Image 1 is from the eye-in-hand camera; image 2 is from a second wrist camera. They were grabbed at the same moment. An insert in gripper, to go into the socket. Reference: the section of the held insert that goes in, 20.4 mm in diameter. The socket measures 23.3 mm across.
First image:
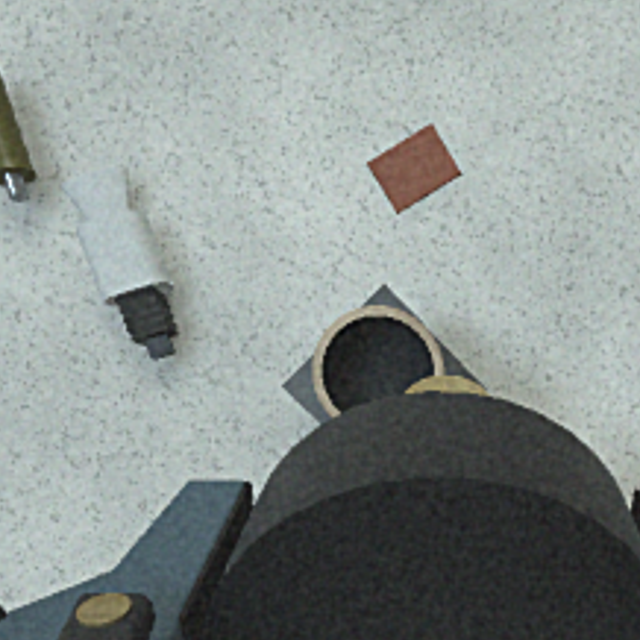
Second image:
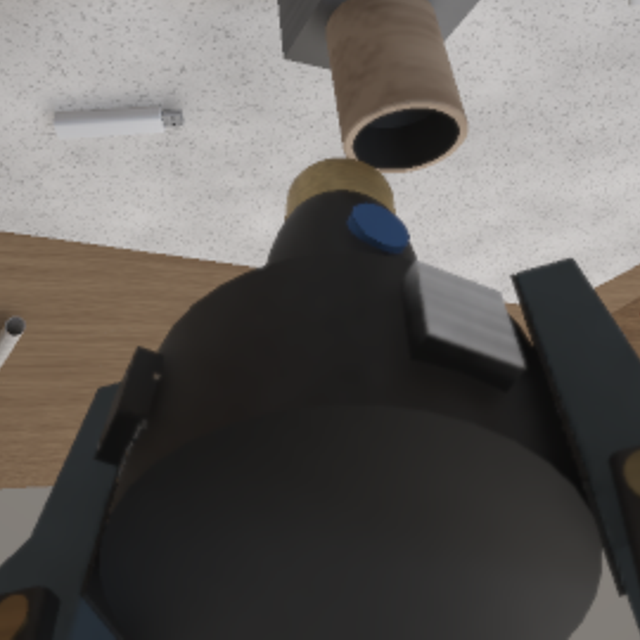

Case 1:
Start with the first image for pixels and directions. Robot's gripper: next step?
Tilt the insert's rear end 3° right and 27° toward the top of the picture, pivoting on its tip. Shift the insert 13.4 mm left and 11.4 mm toward the top of the picture. Then push it straight in.
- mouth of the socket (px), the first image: (378, 372)
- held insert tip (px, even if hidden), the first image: (446, 424)
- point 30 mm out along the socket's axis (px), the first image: (369, 351)
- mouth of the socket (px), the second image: (406, 140)
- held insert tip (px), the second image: (340, 201)
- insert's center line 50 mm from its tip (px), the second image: (345, 430)
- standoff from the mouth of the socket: 16.4 mm
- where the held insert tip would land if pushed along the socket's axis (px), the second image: (330, 130)
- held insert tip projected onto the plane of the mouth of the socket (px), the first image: (443, 428)

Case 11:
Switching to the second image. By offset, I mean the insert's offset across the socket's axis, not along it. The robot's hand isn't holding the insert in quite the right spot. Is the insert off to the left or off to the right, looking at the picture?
It's off to the left.

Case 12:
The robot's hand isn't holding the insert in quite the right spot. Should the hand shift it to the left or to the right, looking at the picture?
It should shift it to the right.
